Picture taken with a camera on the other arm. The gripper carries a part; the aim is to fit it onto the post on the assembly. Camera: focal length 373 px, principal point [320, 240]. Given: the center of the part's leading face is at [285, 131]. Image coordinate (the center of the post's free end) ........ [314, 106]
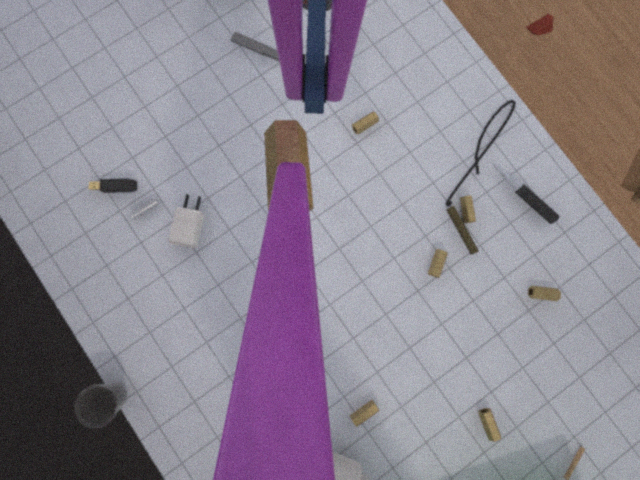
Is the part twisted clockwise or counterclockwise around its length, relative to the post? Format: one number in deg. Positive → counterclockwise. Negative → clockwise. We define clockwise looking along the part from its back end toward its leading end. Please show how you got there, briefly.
Across its leading end, its midline runs from [269, 137] to [301, 125]
Matched to the post, that would run from [267, 132] to [303, 130]
So it's rolled about 26° counterclockwise
Answer: 26

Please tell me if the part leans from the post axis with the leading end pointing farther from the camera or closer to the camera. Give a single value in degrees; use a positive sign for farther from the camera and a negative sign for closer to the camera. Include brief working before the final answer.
Leading end at [285, 131]
10 mm back along its center line: [287, 158]
If it were straight, that would be at [283, 158]
The difference has a component of 0.2 px closer to the camera
At about 1.81 px/mm, that's 0.2 / 1.81 = 0.1 mm
Its back end leans asin(0.1 / 10) = 1° that way, so its leading end points farther from the camera
Answer: 1

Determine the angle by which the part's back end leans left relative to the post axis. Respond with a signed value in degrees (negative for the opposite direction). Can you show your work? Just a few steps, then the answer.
Leading end at [285, 131]
10 mm back along its center line: [287, 158]
If it were straight, that would be at [283, 158]
The difference has a component of 3.6 px right
At about 3.23 px/mm, that's 3.6 / 3.23 = 1.1 mm
Its back end leans asin(1.1 / 10) = 6° that way, so its leading end points left
Answer: -6

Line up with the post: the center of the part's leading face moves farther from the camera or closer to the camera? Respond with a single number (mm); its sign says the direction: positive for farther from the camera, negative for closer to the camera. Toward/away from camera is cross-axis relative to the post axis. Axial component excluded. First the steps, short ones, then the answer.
Leading end at [285, 131], post at [314, 106]
Gap along the axis ≈ 7.8 mm
Pushed straight on, it lands at [286, 112]
Its miss has a component of 6.9 px farther from the camera
Scale that way ≈ 2.1 px/mm
Offset = 6.9 / 2.1 = 3.3 mm
Answer: -3.3

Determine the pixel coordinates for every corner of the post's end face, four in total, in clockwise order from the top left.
[304, 99], [324, 100], [323, 114], [304, 113]

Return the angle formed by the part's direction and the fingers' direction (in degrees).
6°

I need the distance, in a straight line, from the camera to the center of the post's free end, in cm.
12.8 cm

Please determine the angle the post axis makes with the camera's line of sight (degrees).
49°

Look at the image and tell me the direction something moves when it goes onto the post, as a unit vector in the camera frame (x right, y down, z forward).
[0.02, -0.93, 0.36]

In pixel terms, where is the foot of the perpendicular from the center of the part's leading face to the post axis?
[313, 126]
